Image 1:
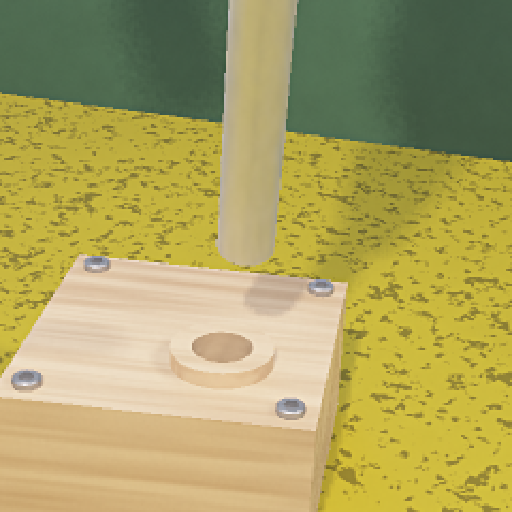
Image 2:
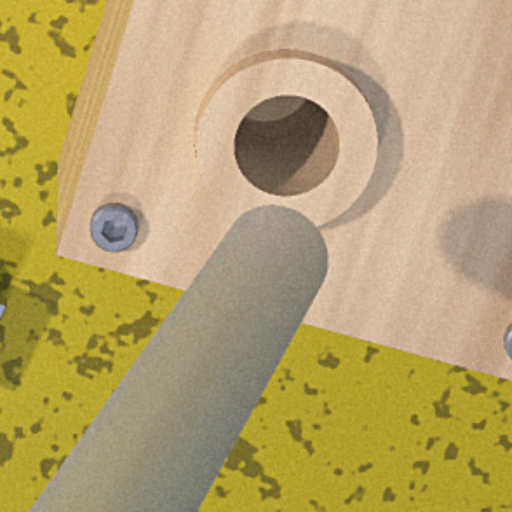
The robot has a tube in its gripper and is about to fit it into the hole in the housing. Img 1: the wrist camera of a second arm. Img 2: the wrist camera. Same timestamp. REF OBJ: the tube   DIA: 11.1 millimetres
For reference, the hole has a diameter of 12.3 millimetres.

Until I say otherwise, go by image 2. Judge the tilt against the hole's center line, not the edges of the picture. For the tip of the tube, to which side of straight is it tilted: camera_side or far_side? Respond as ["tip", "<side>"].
["tip", "far_side"]
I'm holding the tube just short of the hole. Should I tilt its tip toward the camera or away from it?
Toward the camera.
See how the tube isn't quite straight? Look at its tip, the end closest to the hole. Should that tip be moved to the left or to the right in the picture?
Left
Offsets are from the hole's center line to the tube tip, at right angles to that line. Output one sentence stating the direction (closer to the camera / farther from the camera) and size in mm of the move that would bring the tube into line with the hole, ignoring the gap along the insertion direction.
Move it 2 mm closer to the camera.
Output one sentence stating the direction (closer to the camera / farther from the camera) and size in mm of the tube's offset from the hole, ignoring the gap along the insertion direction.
The tube is 2 mm farther from the camera.
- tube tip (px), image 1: [245, 245]
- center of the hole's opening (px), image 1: [222, 347]
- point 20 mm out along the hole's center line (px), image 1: [225, 258]
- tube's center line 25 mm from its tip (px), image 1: [253, 145]
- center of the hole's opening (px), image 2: [286, 145]
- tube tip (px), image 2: [276, 255]
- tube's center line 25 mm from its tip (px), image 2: [217, 349]
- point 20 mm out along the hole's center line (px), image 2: [305, 209]
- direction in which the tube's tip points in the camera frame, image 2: [0.31, -0.16, 0.94]
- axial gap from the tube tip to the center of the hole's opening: 24 mm
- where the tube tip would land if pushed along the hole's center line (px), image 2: [256, 173]
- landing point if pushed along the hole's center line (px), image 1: [241, 355]
